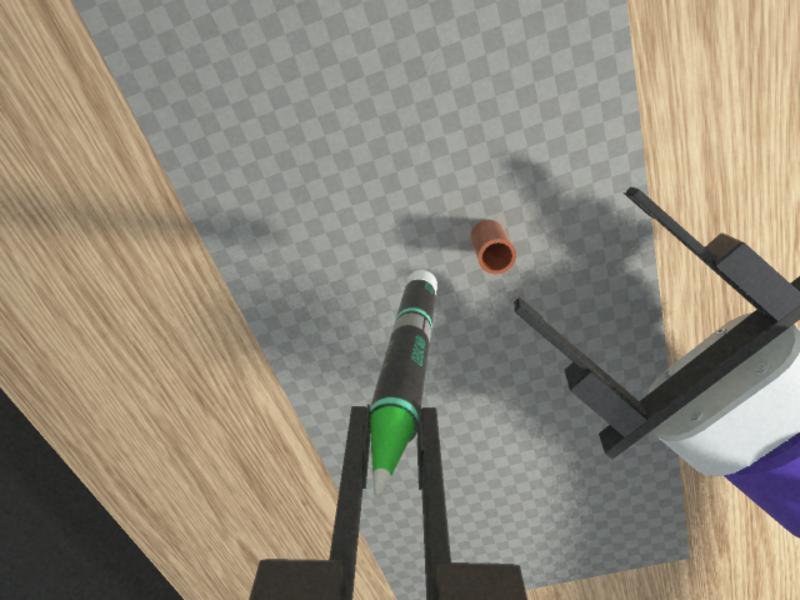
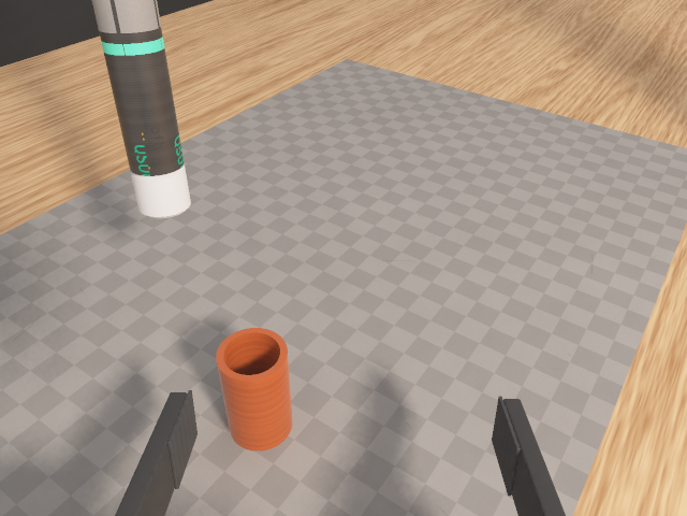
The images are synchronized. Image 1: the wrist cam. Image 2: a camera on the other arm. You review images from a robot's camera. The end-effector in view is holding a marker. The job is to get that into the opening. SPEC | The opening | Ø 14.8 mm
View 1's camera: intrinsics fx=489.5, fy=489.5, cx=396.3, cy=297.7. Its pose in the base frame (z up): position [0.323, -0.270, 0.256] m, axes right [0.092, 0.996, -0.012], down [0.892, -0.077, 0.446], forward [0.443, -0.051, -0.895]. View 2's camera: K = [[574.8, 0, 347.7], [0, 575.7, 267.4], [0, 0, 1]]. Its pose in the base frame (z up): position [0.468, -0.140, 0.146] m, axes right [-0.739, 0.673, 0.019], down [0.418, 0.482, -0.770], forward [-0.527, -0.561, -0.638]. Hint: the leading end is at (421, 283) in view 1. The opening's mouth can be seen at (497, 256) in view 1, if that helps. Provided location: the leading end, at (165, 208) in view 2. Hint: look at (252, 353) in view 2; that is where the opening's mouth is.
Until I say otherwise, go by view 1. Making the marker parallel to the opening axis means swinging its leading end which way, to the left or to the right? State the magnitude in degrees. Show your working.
Leading end at (421, 283)
50 mm back along its center line: (411, 335)
If it were straight, that would be at (426, 342)
The difference has a component of 12.7 px to the left
At about 2.79 px/mm, that's 12.7 / 2.79 = 4.6 mm
Its tail end leans asin(4.6 / 50) = 5° that way, so its leading end points to the right
Answer: Left, 5°

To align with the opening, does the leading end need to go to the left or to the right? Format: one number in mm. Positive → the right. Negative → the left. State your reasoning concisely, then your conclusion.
Leading end at (421, 283), opening at (497, 256)
Gap along the axis ≈ 26.0 mm
Pushed straight in, it lands at (420, 261)
Its miss has a component of 75.6 px to the left
Scale that way ≈ 2.05 px/mm
Offset = 75.6 / 2.05 = 36.9 mm
Answer: +36.9

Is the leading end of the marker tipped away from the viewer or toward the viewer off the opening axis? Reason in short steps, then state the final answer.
Leading end at (421, 283)
50 mm back along its center line: (411, 335)
If it were straight, that would be at (426, 342)
The difference has a component of 10.3 px toward the viewer
At about 2.44 px/mm, that's 10.3 / 2.44 = 4.2 mm
Its tail end leans asin(4.2 / 50) = 5° that way, so its leading end points away from the viewer
Answer: Away

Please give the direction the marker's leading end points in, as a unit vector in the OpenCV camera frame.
[0.12, -0.39, 0.91]

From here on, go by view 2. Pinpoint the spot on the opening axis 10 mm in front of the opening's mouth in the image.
(248, 326)

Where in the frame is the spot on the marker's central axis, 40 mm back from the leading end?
(135, 55)

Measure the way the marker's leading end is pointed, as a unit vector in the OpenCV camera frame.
[0.01, 0.84, 0.54]

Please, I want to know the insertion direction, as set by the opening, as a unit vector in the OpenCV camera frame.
[-0.02, 0.77, 0.64]

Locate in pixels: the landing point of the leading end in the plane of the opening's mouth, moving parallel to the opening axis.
(181, 280)
